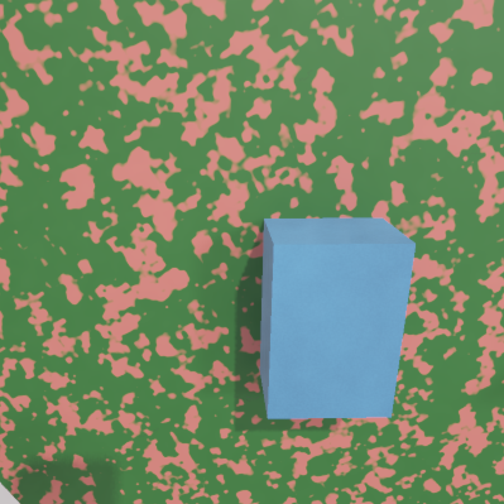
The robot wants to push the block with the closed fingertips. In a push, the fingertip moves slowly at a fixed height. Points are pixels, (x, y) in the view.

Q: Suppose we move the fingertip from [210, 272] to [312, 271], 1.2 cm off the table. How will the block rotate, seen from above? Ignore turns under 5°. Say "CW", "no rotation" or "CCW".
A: CW
